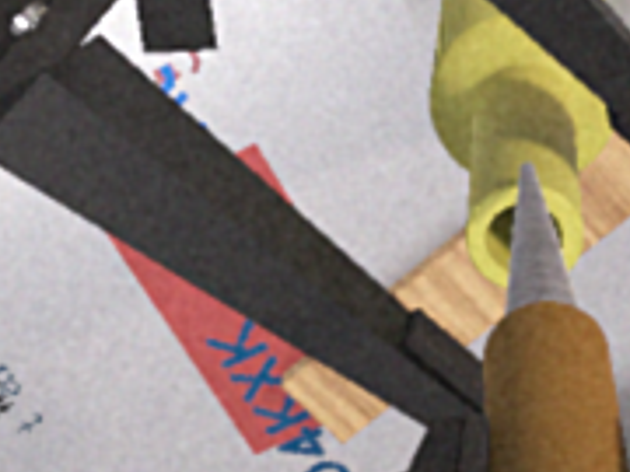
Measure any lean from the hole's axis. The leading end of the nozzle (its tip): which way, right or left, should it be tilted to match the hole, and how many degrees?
Right, 2°
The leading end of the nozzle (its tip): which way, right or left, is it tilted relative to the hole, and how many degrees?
Left, 2°
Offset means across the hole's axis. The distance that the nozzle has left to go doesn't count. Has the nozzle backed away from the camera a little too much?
No
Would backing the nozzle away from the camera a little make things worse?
No
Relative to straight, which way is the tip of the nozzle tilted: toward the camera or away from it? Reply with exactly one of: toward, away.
toward
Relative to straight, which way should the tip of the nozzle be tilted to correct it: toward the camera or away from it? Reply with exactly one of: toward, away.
away
